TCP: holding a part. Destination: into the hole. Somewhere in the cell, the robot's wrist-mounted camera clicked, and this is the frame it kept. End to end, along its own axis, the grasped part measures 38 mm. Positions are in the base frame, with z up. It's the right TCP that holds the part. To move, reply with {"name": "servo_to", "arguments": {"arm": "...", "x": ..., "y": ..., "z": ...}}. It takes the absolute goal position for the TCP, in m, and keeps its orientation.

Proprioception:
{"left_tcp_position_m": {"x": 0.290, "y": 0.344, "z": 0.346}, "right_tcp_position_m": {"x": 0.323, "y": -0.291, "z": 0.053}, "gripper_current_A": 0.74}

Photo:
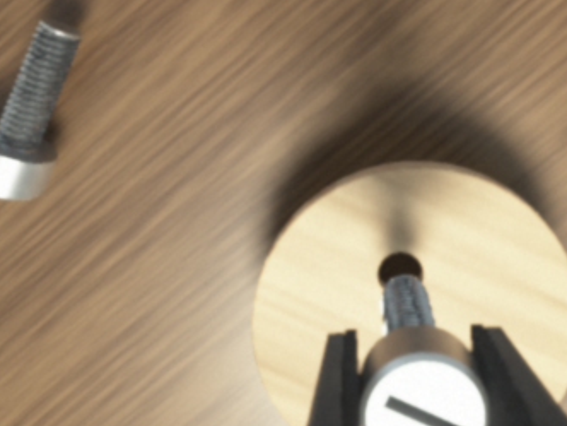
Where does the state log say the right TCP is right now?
{"x": 0.323, "y": -0.291, "z": 0.053}
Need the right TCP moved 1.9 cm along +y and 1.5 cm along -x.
{"name": "servo_to", "arguments": {"arm": "right", "x": 0.308, "y": -0.272, "z": 0.053}}
